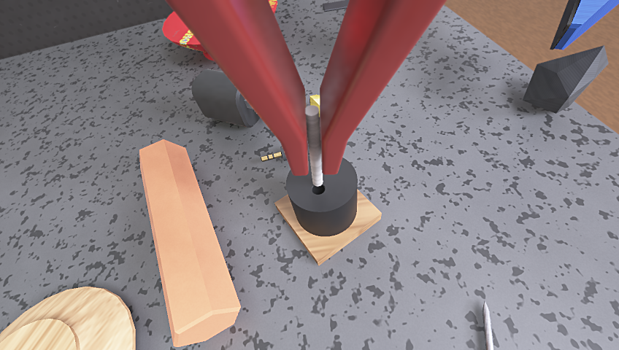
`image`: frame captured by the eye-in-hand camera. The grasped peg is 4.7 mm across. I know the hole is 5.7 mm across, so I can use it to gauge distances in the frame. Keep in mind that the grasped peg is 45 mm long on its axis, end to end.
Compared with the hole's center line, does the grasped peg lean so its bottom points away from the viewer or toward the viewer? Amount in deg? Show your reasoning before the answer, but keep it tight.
If it were straight, the grasped peg would be seen about 35° from end-on
It's seen about 31° from end-on
Its top leans 35 - 31 = 4° toward the viewer, so its bottom points away from the viewer
=> Away, 4°

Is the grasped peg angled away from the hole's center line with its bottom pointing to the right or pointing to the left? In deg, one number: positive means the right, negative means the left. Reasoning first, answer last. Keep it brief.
Bottom at (317, 181)
30 mm back along its center line: (314, 140)
If it were straight, that would be at (309, 136)
The difference has a component of 4.1 px to the right
At about 2.72 px/mm, that's 4.1 / 2.72 = 1.5 mm
Its top leans asin(1.5 / 30) = 3° that way, so its bottom points to the left
=> -3

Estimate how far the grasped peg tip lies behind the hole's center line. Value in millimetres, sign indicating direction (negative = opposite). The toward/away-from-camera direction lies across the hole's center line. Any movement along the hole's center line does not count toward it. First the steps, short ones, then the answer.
Bottom at (317, 181), hole at (318, 188)
Gap along the axis ≈ 1.7 mm
Pushed straight in, it lands at (318, 183)
Its miss has a component of 4.9 px away from the viewer
Scale that way ≈ 1.8 px/mm
Offset = 4.9 / 1.8 = 2.7 mm
=> 2.7

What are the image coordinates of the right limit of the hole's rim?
(324, 187)
